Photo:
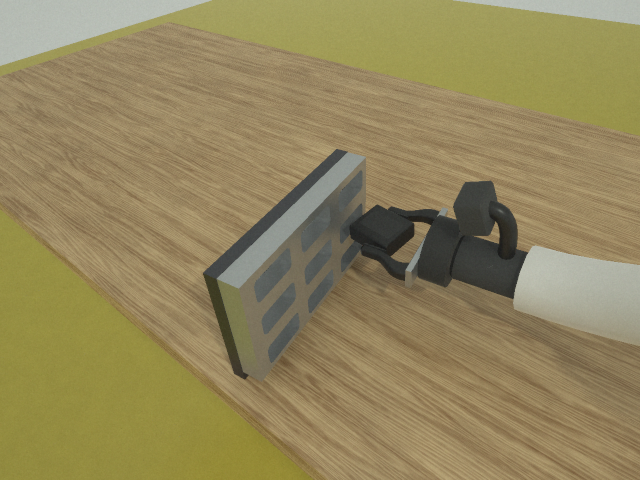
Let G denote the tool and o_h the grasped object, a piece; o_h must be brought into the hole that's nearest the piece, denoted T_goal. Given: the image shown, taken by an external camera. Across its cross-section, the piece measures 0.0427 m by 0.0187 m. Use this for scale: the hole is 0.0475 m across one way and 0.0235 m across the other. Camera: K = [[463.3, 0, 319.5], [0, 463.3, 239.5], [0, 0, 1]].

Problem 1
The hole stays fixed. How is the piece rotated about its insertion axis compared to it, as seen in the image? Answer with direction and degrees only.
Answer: counterclockwise 5 degrees

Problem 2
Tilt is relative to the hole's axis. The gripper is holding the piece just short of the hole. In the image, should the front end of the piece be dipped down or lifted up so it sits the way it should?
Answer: down

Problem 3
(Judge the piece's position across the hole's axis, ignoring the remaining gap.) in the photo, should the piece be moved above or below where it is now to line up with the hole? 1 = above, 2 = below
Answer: 2

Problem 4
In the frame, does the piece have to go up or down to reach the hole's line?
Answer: It has to go down in the frame.

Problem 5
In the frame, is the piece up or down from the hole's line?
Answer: It's up from the line in the frame.

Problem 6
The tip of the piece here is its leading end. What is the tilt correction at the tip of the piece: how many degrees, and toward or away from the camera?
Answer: 12° toward the camera
